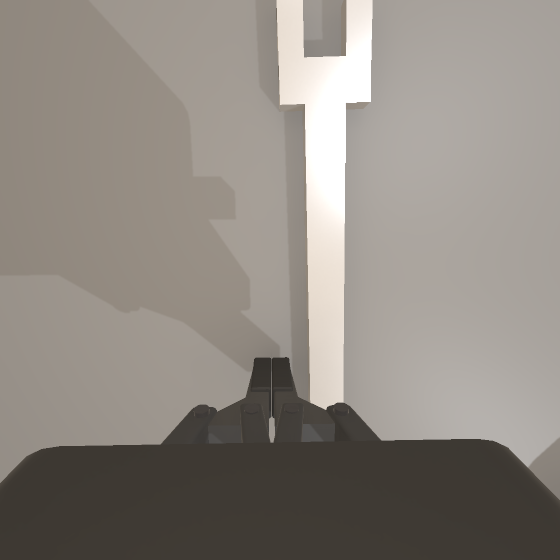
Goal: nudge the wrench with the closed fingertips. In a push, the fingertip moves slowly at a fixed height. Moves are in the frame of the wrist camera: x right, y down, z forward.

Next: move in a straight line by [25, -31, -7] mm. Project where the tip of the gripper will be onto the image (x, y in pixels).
[333, 296]

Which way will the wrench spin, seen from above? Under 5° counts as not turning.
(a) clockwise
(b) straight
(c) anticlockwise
c
